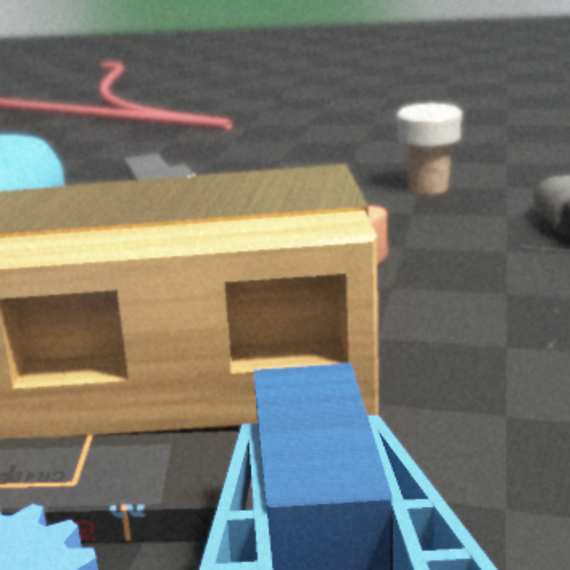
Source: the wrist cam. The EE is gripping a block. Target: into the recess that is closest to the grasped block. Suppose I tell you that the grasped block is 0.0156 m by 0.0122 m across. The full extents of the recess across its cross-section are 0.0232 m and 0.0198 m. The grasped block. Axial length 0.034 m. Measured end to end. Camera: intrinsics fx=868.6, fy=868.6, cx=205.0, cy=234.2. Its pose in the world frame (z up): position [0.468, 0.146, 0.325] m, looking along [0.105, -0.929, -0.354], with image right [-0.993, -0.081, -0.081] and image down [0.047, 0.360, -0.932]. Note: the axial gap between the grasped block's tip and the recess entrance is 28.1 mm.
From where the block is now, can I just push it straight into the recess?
Yes. It's lined up and straight, so guide it straight in.
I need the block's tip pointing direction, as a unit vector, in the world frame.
[0.08, -1.00, 0.00]
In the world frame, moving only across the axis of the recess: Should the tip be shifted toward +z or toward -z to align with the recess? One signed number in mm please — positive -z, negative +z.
+0.8
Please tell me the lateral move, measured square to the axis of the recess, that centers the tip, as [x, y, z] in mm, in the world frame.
[0.3, 0.0, -0.8]
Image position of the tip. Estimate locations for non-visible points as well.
[303, 398]
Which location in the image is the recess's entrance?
[287, 324]
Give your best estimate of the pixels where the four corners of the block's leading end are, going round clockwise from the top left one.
[253, 368], [350, 361], [352, 426], [258, 433]
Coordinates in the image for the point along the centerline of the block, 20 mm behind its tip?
[318, 473]
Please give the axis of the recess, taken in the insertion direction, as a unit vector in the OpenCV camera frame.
[0.00, -0.36, 0.93]
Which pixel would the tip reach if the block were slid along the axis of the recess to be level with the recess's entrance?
[288, 320]
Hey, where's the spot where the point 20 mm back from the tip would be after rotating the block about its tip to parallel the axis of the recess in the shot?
[318, 473]
